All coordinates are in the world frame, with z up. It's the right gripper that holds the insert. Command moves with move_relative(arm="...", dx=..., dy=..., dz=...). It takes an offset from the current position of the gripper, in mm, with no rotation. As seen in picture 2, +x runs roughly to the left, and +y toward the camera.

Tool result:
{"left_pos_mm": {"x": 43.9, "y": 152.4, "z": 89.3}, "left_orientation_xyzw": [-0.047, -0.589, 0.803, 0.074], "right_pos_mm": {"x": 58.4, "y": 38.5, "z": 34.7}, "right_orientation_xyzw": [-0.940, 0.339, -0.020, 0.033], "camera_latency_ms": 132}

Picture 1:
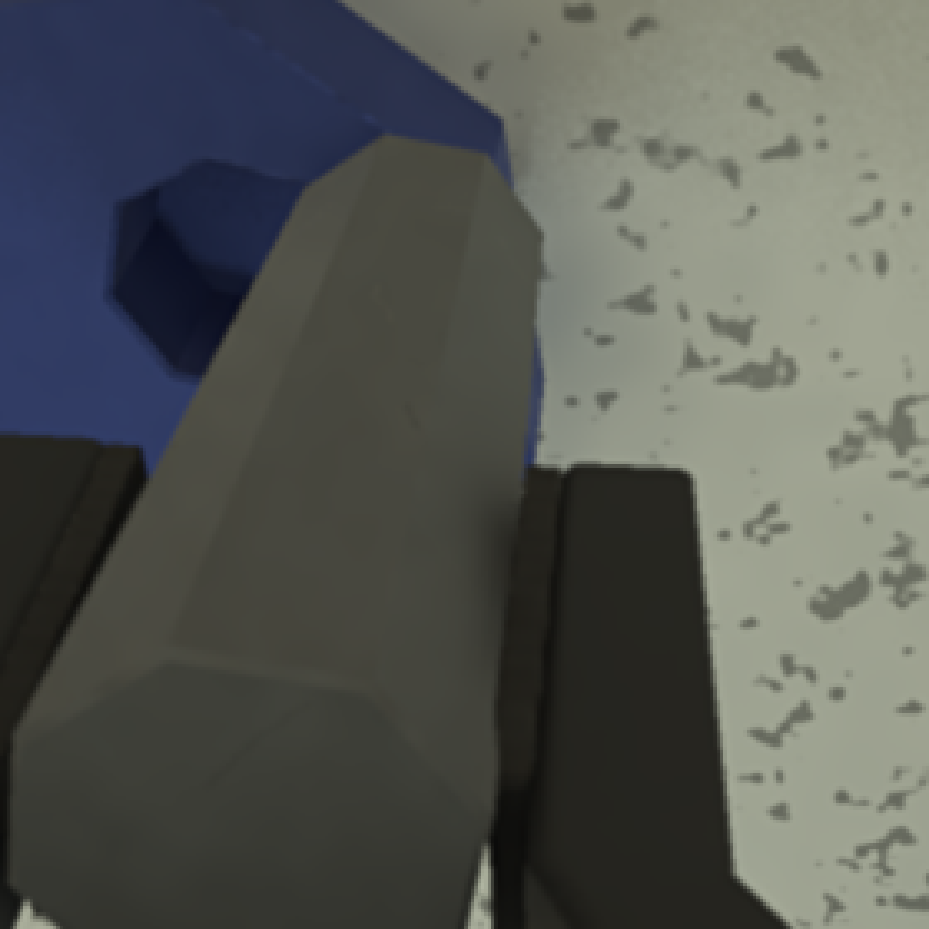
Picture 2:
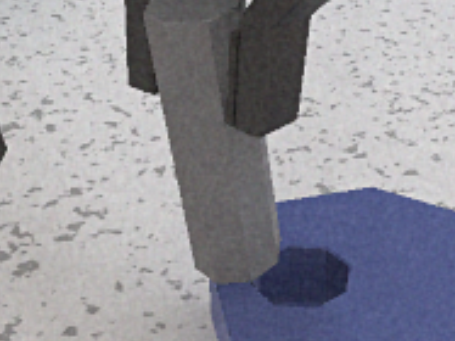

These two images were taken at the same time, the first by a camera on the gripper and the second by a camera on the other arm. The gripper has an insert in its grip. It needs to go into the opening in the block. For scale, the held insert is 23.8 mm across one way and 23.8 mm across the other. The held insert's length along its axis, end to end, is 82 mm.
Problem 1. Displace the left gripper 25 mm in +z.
move_relative(arm="left", dx=0.0, dy=0.0, dz=25.0)
